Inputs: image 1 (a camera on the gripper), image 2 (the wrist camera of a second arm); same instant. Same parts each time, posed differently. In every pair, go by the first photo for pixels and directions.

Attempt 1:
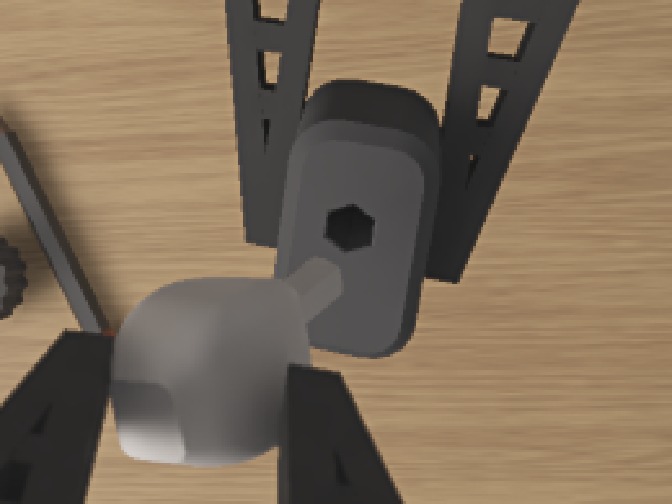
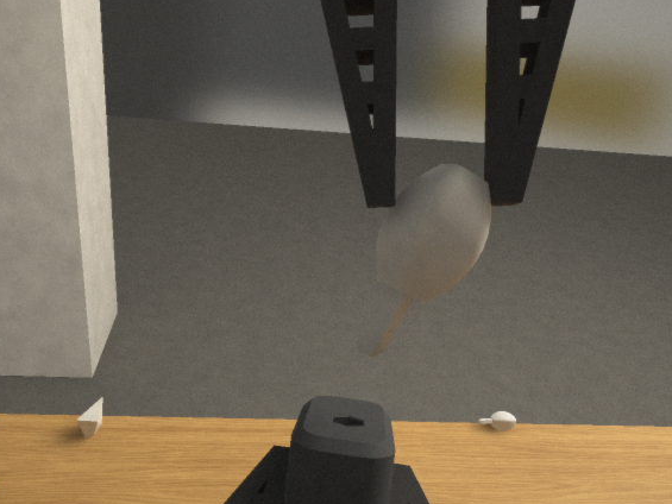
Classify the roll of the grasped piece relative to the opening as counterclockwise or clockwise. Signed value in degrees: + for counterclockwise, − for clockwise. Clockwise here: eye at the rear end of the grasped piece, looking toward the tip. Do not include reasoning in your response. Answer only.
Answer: +22
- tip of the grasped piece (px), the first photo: (328, 274)

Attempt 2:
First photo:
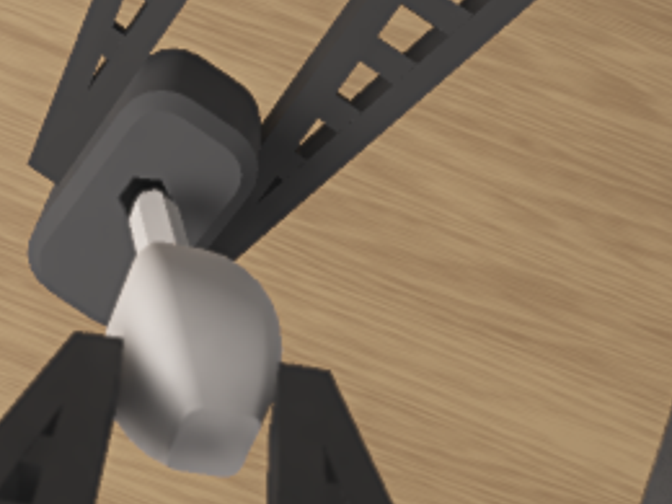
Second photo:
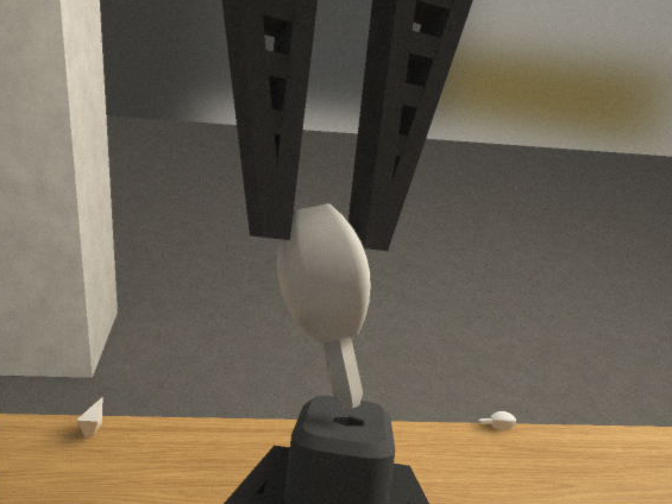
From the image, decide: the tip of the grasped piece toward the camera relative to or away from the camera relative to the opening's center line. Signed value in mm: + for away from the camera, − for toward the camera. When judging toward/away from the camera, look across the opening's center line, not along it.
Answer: -1.4
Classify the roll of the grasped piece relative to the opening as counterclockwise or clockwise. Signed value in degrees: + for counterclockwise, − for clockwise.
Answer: +16
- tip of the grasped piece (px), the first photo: (150, 201)

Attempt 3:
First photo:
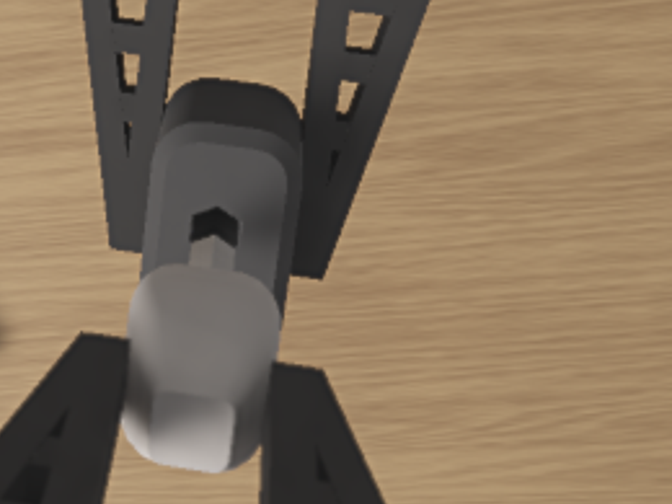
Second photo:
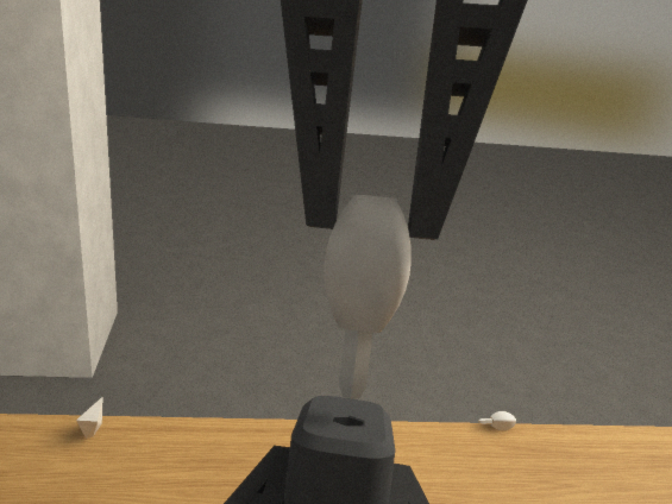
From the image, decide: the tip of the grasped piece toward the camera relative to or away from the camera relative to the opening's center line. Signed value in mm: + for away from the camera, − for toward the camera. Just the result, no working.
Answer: 0.0
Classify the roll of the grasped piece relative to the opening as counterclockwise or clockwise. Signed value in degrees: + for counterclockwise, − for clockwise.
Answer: 0
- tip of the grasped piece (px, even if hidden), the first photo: (213, 248)

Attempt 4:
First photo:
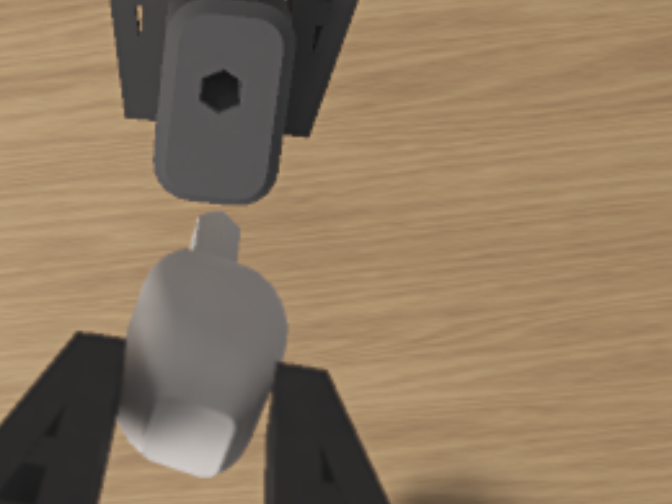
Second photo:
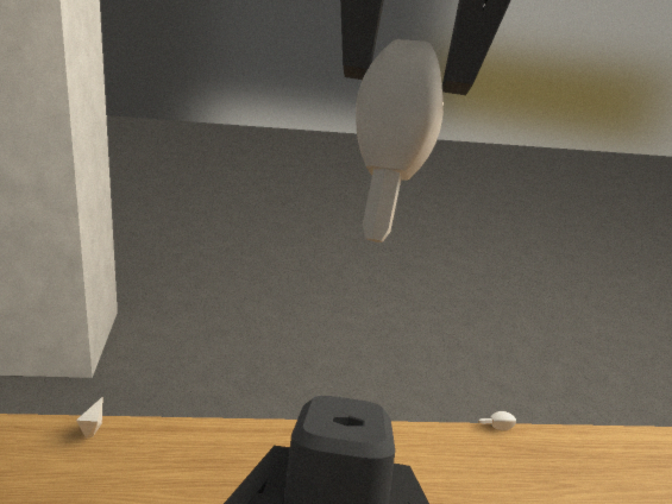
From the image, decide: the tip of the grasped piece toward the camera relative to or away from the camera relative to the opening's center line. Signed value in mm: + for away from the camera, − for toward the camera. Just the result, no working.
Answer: +3.2
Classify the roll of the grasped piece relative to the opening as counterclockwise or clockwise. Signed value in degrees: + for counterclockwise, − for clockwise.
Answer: -11
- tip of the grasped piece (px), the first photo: (218, 222)

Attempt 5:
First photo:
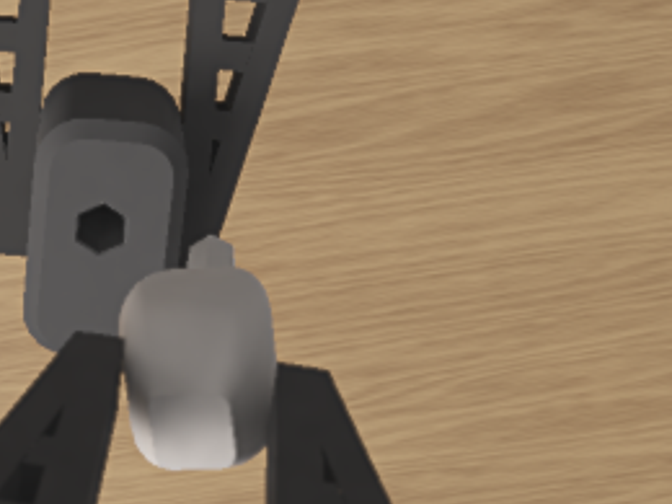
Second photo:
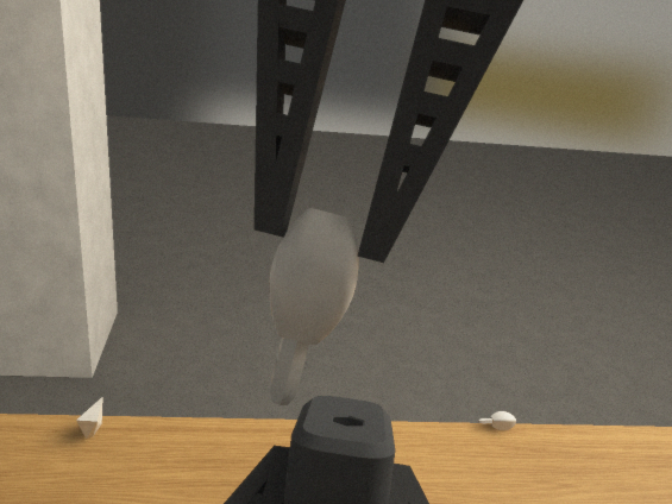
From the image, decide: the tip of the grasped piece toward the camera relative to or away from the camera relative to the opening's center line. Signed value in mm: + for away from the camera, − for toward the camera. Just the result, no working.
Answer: +2.6
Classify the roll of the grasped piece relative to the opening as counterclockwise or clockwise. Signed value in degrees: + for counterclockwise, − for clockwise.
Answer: +12
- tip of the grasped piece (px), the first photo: (213, 248)
